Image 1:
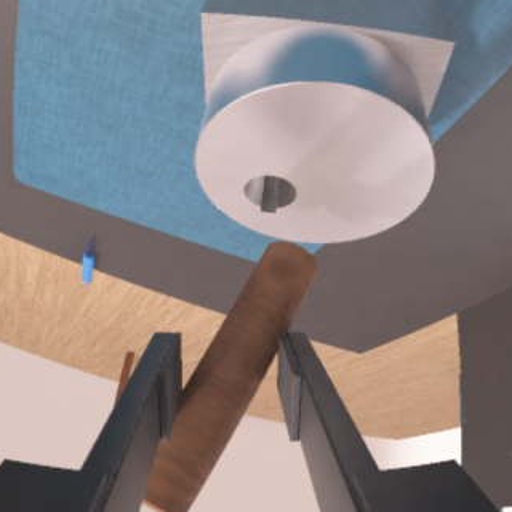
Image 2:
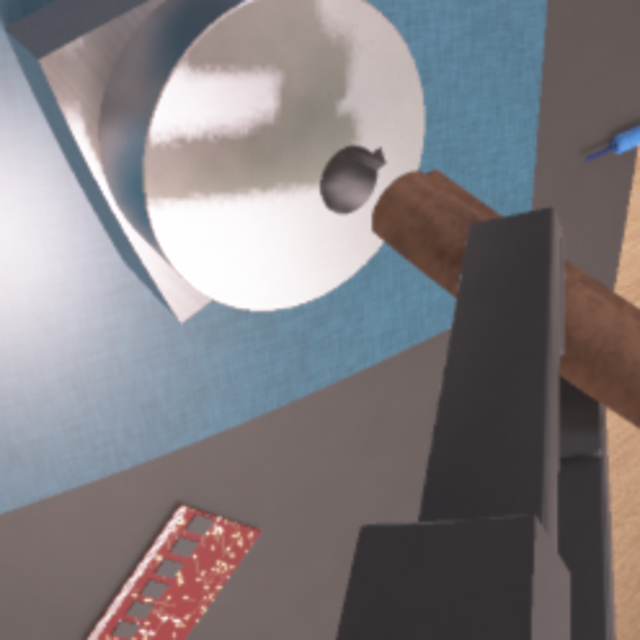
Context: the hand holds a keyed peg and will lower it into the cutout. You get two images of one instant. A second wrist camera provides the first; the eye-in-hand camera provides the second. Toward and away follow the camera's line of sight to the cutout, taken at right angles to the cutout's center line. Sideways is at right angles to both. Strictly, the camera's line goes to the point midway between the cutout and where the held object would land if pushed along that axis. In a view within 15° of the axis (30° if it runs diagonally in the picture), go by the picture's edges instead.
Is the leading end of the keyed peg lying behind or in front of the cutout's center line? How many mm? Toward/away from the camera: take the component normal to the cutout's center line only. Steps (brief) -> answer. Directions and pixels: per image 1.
Image 1: leading end at (293, 256), cutout at (270, 192)
Image 2: leading end at (396, 200), cutout at (349, 180)
Let g be the gap along the axis, d the offset away from image 1's camera, and s the offset to the right in image 1
s ≈ 10.6 mm
In image 1 it looks 20.7 mm out along the axis: 0.79 g + 0.61 d - 0.02 s = 20.7
In image 2 it looks -0.5 mm across the axis (down is positive): -0.84 d - 0.55 s = -0.5
Solving: g = 31.4 mm, d = -6.3 mm
Answer: In front, 6.3 mm

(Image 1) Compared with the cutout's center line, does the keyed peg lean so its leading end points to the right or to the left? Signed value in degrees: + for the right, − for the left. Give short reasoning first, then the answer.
Leading end at (293, 256)
50 mm back along its center line: (222, 386)
If it were straight, that would be at (279, 402)
The difference has a component of 58.8 px to the left
At about 3.42 px/mm, that's 58.8 / 3.42 = 17.2 mm
Its tail end leans asin(17.2 / 50) = 20° that way, so its leading end points to the right
Answer: 20

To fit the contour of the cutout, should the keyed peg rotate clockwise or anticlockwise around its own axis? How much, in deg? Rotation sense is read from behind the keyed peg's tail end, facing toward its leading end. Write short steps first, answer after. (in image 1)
Across its leading end, its midline runs from (271, 247) to (315, 266)
Matched to the cutout, that would run from (271, 247) to (316, 266)
So it's rolled about 0°
Answer: 0 degrees
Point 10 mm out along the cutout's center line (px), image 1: (267, 213)
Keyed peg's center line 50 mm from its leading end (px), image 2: (563, 323)
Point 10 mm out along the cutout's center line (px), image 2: (372, 191)
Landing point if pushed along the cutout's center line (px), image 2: (320, 163)
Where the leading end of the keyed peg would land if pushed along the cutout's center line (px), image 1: (298, 184)

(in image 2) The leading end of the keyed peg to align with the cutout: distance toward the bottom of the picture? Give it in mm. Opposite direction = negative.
0.5
